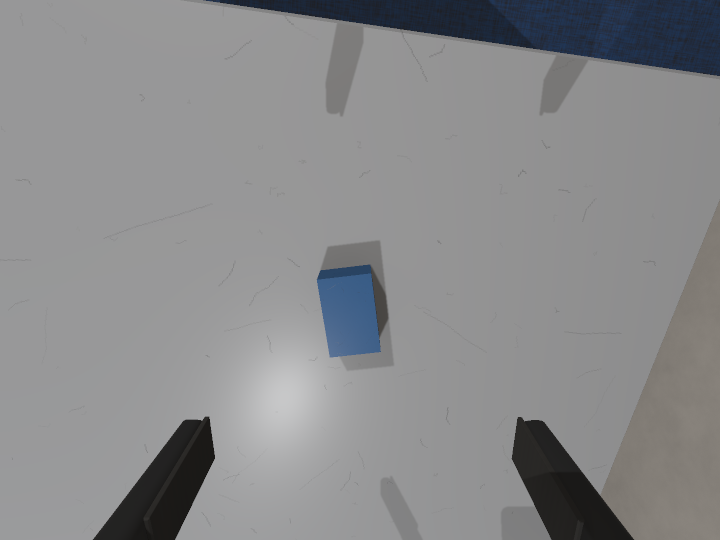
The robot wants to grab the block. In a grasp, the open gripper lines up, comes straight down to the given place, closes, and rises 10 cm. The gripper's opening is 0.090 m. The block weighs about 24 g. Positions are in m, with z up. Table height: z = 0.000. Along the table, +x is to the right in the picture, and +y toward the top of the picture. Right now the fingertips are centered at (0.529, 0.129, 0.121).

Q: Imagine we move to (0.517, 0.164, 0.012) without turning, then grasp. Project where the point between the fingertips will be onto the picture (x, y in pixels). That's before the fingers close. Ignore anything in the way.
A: (342, 241)

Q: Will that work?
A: No.

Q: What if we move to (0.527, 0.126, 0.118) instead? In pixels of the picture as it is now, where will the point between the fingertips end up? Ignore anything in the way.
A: (356, 436)

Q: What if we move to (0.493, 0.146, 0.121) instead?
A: (236, 386)
